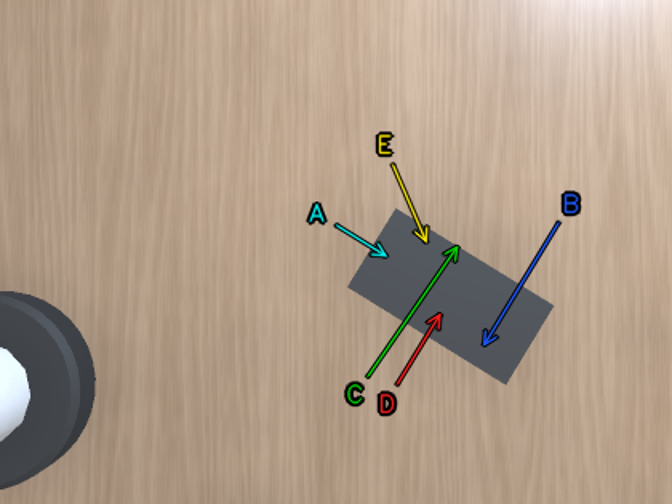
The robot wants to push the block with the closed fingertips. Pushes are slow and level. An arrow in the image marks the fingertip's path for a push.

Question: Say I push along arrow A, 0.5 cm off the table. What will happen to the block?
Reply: It slides along with almost no turn.

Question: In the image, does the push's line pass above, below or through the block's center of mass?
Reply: Through it

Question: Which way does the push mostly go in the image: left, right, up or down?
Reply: right

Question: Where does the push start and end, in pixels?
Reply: From (336, 225) to (385, 255)
